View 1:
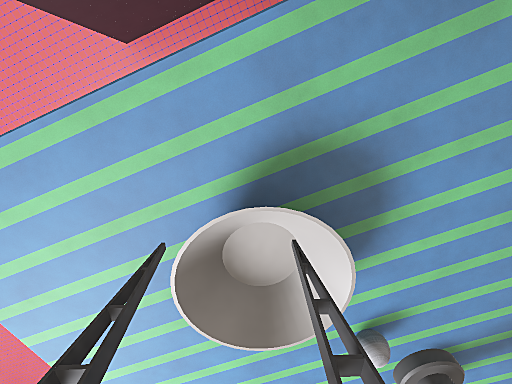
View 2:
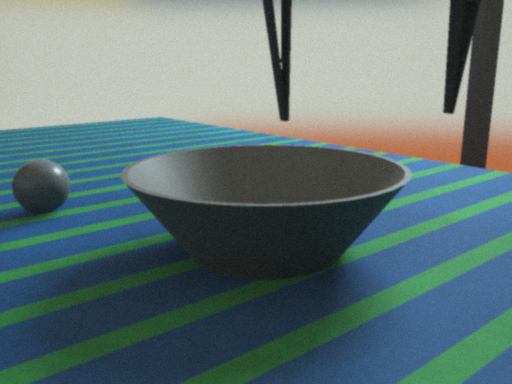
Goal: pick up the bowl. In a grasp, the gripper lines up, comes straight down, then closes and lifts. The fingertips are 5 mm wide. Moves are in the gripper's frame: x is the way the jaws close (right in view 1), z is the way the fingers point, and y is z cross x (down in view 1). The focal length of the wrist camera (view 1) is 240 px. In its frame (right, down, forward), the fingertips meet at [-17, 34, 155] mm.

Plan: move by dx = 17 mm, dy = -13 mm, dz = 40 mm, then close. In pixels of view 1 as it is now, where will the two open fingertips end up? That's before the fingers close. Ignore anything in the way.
[200, 200] and [305, 198]

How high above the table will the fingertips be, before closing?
48 mm

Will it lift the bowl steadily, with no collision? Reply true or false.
false

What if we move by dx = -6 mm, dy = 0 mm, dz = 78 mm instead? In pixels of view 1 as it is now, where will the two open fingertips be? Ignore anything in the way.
[185, 196] and [271, 194]

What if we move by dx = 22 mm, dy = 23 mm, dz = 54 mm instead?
[213, 230] and [304, 228]

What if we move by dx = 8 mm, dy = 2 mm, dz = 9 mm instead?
[181, 240] and [300, 237]

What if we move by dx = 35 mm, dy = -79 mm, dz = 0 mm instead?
[209, 116] and [364, 114]
